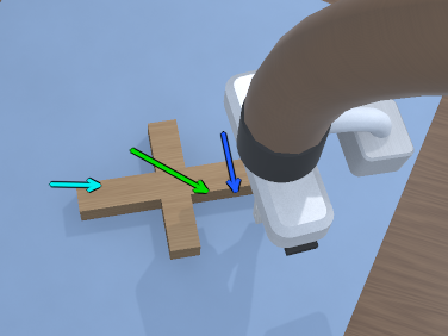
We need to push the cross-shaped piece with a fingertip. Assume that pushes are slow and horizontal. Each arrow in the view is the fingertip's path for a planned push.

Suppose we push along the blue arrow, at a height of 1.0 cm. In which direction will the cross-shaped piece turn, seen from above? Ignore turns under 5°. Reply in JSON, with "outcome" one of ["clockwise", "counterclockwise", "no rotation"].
{"outcome": "clockwise"}
